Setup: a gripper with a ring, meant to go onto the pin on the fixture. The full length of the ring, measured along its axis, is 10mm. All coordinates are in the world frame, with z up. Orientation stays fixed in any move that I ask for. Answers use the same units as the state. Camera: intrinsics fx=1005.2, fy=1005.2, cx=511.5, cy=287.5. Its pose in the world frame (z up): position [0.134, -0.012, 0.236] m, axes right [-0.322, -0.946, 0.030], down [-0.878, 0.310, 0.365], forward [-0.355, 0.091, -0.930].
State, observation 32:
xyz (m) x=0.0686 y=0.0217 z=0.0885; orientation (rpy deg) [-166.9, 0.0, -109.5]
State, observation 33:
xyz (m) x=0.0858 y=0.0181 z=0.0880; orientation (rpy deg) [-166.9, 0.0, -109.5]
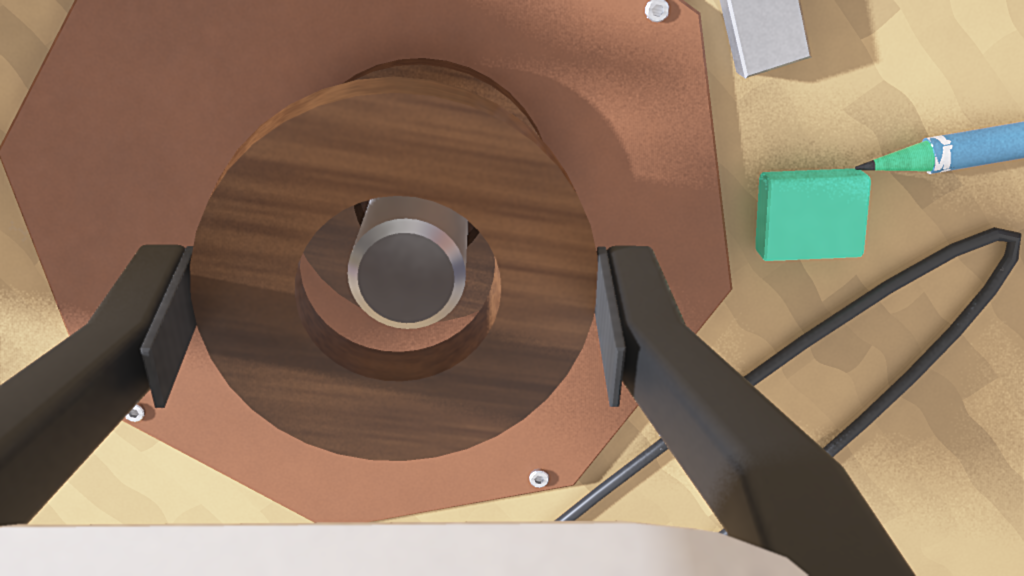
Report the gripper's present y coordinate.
0.0181 m
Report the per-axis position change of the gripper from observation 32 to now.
x=0.0172 y=-0.0036 z=-0.0005
